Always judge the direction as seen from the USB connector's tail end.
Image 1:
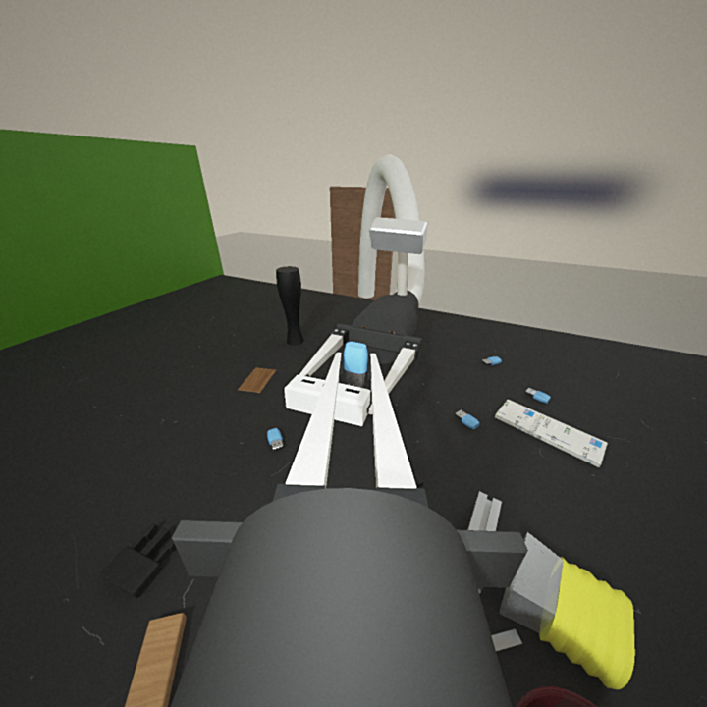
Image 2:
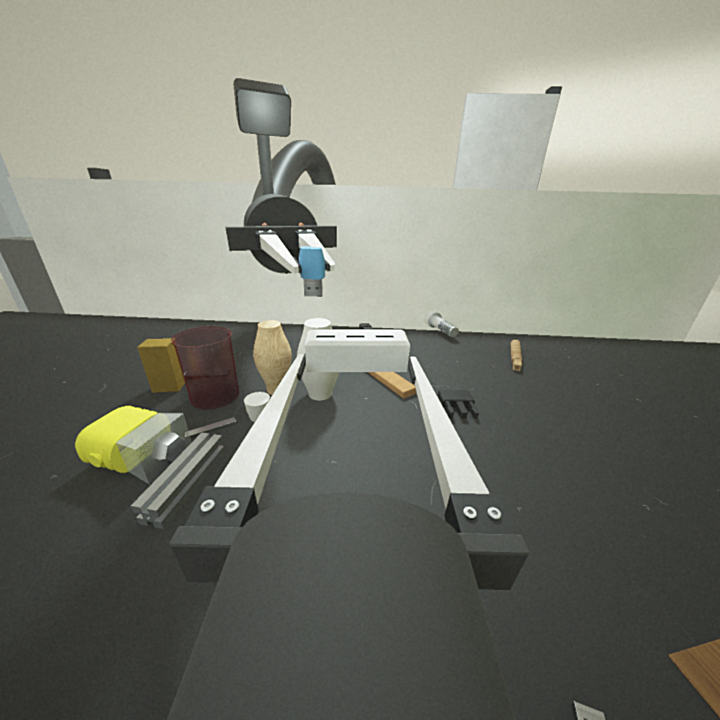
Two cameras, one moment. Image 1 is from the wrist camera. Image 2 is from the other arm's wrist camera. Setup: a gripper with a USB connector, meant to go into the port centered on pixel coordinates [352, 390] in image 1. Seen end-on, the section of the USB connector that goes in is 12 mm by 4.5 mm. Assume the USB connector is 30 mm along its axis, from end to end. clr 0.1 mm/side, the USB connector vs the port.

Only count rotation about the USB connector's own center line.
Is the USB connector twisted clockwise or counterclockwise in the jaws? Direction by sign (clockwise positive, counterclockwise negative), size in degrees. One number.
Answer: 19
